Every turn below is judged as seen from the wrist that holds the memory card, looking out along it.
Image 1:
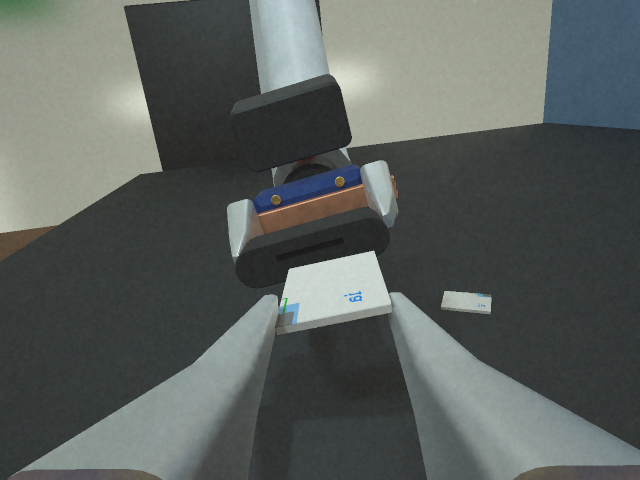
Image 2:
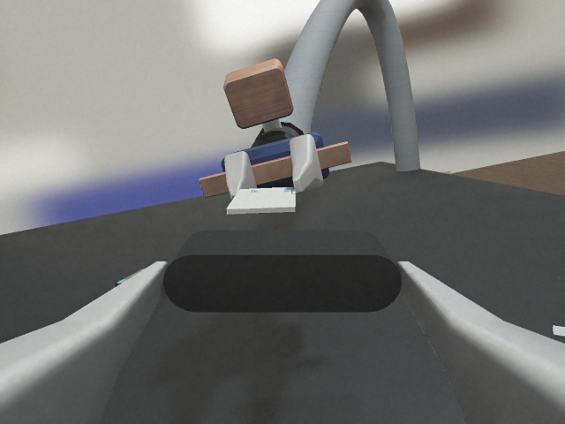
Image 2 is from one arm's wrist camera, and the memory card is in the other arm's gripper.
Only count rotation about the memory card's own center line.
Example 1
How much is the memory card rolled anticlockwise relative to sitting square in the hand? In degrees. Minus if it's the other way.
+12
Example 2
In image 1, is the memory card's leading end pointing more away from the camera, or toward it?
Away
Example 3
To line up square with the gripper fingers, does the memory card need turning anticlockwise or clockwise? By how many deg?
12° clockwise
